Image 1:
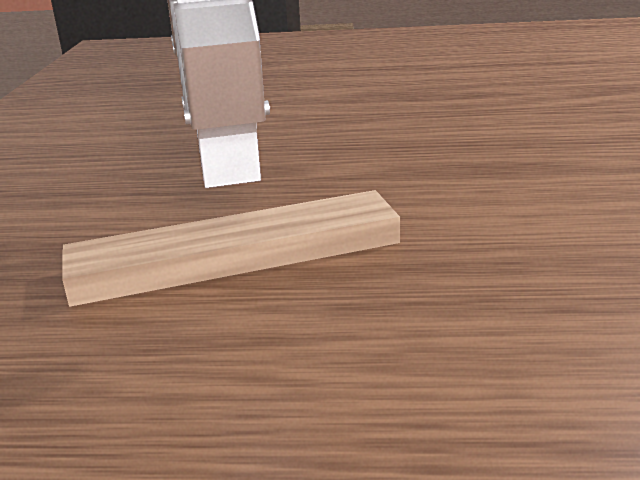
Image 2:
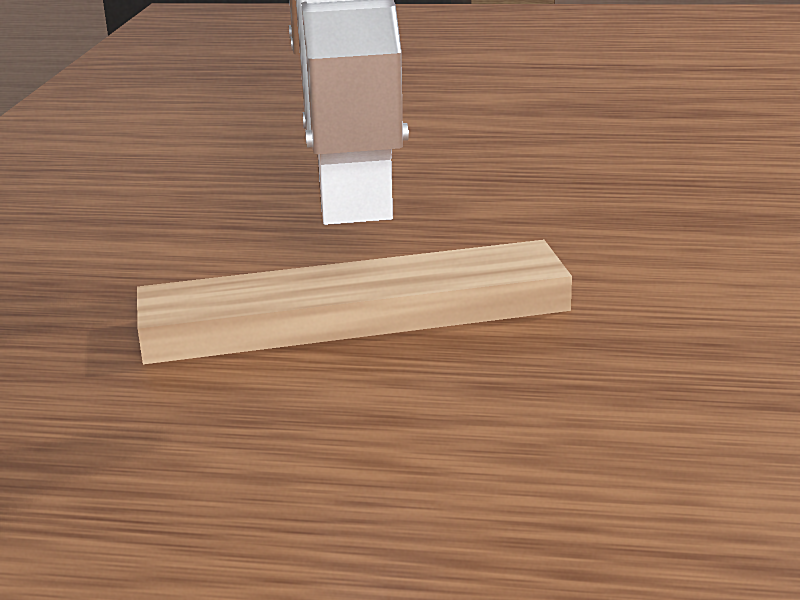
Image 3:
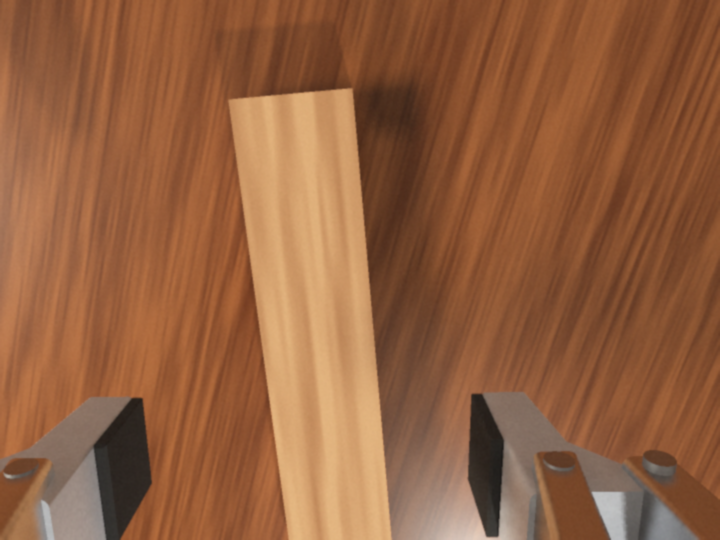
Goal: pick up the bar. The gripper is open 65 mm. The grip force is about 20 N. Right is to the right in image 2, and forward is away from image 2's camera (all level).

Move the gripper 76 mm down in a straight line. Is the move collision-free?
No.
